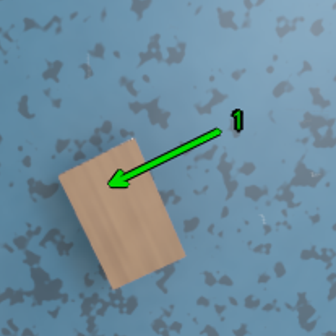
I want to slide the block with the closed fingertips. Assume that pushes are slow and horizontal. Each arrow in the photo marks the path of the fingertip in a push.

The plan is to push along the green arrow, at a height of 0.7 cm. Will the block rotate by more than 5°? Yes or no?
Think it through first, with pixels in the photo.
The push goes from [217, 131] to [111, 184].
In the photo, it goes mostly left.
The center of mass is at [121, 214].
The push's line passes above the center of mass.
Pushing left, above the center of mass, turns it counterclockwise.
Answer: Yes
